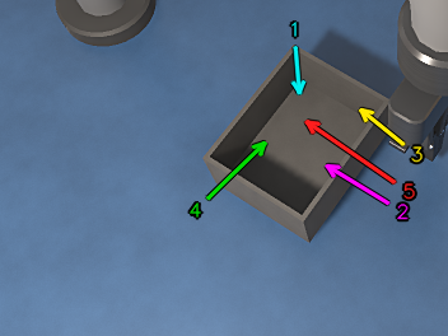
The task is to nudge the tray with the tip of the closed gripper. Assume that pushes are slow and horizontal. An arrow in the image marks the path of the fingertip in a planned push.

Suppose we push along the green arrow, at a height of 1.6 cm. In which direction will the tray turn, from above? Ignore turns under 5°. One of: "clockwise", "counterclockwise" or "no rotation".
clockwise
